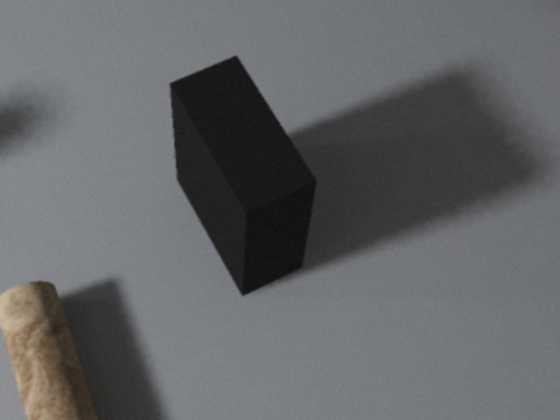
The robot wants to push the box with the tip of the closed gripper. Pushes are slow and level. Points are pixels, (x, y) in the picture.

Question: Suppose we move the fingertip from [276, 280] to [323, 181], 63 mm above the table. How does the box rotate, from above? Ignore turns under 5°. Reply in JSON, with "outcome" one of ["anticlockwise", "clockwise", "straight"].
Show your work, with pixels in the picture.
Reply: In the picture, it goes mostly up.
The center of mass is at [239, 180]. Projected to the push's height, it's at [240, 164].
The push's line passes right of the center of mass.
Pushing up, right of the center of mass, turns it counterclockwise.
Answer: {"outcome": "anticlockwise"}
